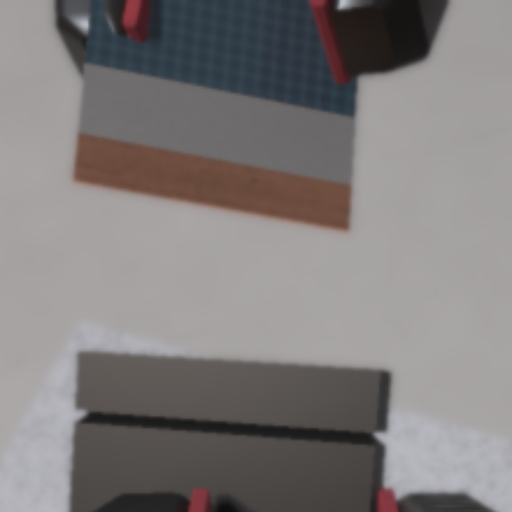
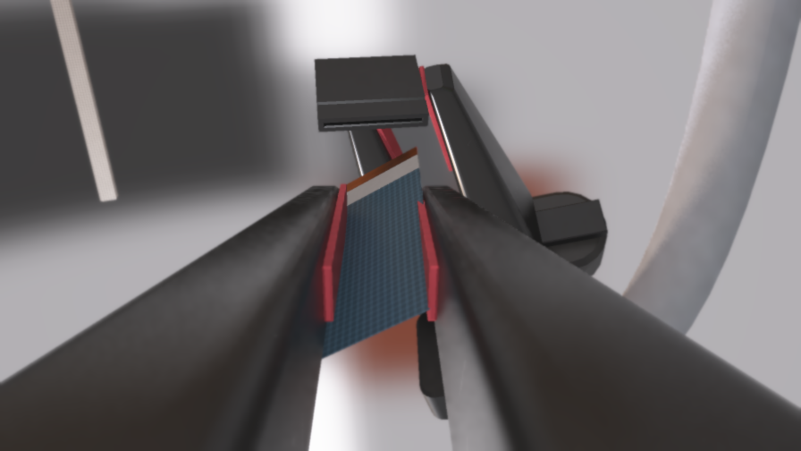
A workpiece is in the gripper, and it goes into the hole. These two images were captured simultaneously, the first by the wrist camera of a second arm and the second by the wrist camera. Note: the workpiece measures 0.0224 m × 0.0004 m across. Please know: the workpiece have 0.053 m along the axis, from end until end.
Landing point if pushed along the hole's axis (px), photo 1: (203, 356)
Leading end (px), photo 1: (213, 207)
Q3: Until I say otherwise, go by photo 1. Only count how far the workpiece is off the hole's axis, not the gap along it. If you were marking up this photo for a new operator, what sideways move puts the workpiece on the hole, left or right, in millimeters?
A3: Right, 2 mm
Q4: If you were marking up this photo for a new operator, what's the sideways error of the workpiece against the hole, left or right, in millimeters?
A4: Left, 2 mm
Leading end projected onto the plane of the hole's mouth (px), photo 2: (369, 135)
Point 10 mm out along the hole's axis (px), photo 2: (378, 152)
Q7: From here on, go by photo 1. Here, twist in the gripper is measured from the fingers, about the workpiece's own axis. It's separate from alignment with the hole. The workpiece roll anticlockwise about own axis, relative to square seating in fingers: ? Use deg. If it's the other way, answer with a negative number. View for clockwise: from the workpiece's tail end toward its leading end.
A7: 31.5
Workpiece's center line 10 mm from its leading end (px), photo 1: (223, 92)
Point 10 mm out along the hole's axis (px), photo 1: (241, 236)
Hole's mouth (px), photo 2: (373, 122)
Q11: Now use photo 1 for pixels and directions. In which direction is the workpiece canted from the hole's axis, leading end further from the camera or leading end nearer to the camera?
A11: Nearer
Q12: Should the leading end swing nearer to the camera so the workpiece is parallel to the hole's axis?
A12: No
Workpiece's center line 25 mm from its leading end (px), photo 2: (372, 231)
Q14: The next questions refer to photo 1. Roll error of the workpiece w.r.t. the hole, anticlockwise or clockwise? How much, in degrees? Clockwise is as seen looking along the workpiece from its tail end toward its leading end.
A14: Anticlockwise, 31.5°
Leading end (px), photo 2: (373, 170)
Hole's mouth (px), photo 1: (232, 360)
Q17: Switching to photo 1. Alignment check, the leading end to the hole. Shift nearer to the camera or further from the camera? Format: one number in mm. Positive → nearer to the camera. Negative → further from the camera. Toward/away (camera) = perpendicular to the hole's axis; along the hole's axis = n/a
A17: -3
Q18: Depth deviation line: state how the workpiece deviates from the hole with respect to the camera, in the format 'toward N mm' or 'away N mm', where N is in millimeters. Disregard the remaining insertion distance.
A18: toward 3 mm
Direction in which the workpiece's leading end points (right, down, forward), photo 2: [-0.02, -0.54, 0.84]
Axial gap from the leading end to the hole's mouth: 12 mm
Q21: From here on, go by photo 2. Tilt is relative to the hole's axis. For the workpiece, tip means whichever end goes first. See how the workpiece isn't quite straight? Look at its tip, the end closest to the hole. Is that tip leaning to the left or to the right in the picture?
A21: Right
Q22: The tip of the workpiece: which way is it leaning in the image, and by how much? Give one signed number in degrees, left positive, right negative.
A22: -3.9°
